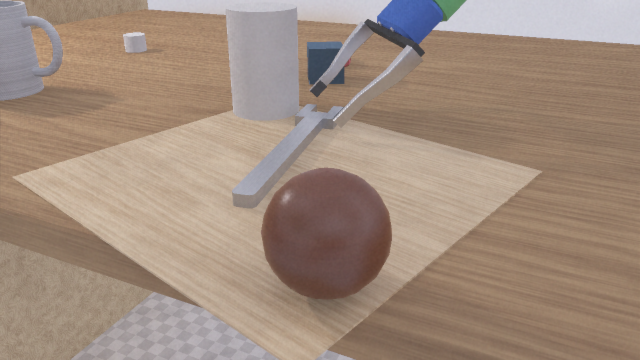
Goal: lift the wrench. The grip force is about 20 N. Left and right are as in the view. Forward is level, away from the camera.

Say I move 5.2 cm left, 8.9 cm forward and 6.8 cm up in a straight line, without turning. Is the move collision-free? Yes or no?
No
